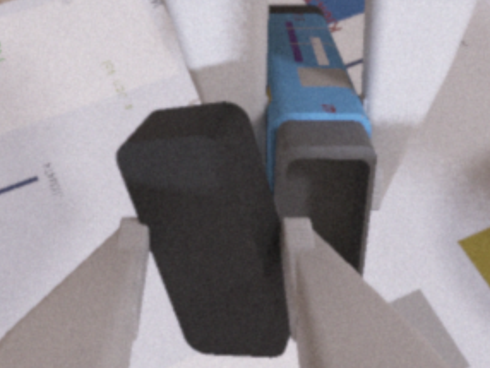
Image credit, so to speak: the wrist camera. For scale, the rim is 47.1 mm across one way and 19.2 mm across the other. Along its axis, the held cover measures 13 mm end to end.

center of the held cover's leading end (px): (226, 214)
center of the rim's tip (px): (322, 244)
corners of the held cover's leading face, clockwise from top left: (140, 110), (244, 98), (307, 312), (212, 310)
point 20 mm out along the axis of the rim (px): (335, 305)
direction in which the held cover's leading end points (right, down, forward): [0.34, -0.47, 0.81]
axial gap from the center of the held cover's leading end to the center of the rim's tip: 5 mm
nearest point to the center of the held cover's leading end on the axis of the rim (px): (325, 257)
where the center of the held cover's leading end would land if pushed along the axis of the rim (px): (226, 202)
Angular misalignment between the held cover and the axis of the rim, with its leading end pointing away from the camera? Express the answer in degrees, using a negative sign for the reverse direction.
-1.3
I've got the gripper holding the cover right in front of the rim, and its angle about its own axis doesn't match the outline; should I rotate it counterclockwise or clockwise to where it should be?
Rotate it 16.8° clockwise.
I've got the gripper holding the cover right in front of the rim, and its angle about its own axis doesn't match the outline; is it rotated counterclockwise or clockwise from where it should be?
It's rotated 16.8° counterclockwise from where it should be.
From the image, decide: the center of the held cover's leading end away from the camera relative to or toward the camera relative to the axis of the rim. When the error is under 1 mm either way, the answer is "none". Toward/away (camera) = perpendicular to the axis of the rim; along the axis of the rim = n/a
toward
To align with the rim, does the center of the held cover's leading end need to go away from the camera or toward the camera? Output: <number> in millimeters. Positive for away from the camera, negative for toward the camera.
13
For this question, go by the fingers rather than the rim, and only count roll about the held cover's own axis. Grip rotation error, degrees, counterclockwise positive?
+17.6°
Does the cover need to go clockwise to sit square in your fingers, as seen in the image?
Yes
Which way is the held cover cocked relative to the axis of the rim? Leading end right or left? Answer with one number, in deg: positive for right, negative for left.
20.0
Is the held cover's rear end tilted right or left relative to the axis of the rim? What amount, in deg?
20.0° left
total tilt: 20.1°
